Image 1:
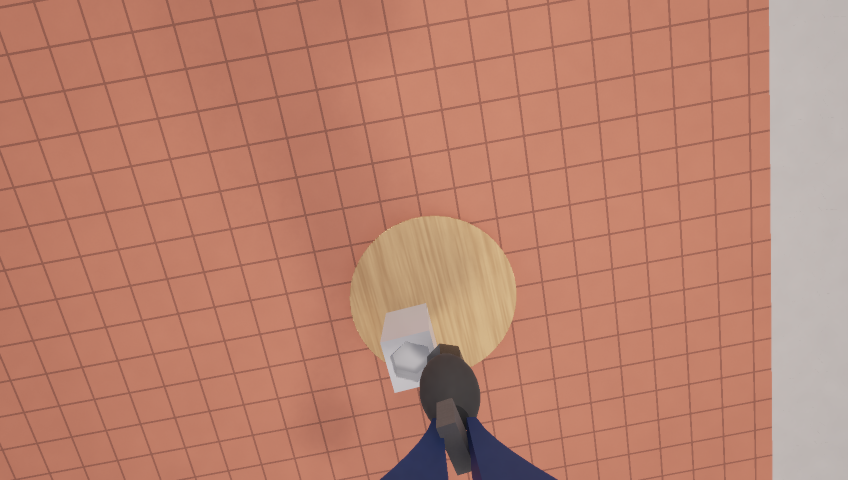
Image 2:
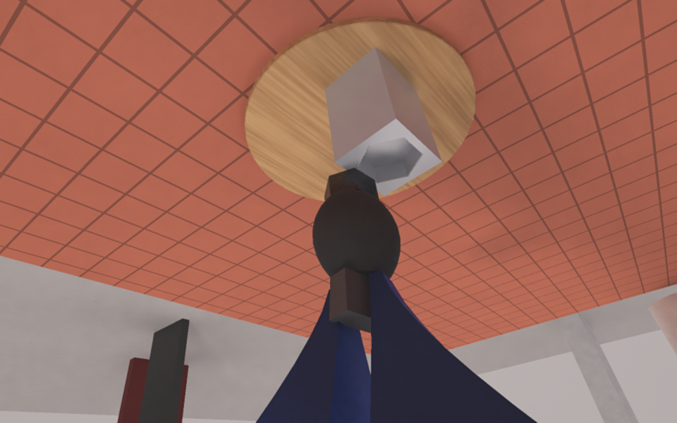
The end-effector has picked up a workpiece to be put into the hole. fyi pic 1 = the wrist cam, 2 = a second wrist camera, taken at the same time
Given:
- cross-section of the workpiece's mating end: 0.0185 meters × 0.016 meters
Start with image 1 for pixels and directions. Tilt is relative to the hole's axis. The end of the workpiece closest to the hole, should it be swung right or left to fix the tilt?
It should be swung left.

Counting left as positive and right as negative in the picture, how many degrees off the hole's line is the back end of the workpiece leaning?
2°

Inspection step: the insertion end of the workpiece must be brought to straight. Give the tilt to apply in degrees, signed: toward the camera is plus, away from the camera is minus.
-6°

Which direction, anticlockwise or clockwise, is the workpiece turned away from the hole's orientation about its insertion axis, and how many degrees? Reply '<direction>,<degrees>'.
anticlockwise,7

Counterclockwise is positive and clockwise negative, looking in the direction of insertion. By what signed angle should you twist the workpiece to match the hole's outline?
-7°

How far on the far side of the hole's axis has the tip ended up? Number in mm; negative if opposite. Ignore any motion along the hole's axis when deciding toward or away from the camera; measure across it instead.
-0.7

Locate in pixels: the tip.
(445, 358)

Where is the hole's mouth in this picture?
(411, 362)

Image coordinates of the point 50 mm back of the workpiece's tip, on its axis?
(456, 447)

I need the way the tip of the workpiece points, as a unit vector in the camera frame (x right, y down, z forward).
[-0.01, -0.26, 0.97]

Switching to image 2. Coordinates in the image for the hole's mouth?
(389, 161)

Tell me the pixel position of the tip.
(349, 186)

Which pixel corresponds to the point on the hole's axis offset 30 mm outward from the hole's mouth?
(409, 239)

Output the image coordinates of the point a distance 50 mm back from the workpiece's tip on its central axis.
(368, 322)

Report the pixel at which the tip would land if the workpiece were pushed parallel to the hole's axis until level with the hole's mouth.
(348, 183)

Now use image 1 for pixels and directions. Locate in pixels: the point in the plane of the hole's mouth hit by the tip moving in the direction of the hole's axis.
(445, 357)

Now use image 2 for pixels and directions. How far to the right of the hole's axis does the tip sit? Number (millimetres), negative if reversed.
-15.0

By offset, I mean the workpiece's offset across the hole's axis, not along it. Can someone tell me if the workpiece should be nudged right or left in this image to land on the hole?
It should be nudged right.
